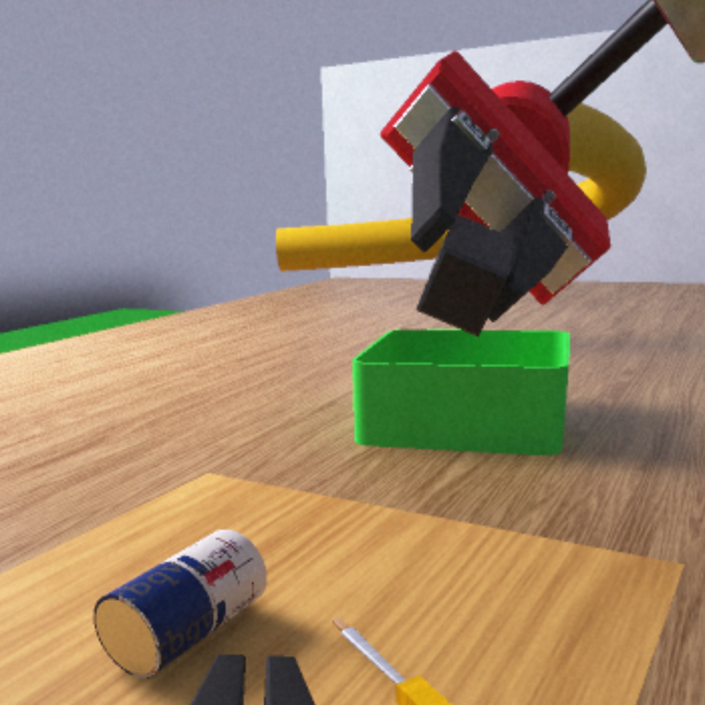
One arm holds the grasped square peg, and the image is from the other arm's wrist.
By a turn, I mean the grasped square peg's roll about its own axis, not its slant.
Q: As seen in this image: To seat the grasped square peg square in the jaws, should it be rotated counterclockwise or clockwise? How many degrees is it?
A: Clockwise, 21.4°

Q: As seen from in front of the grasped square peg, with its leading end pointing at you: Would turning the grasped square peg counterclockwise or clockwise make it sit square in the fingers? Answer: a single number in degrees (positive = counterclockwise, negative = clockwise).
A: -21.4
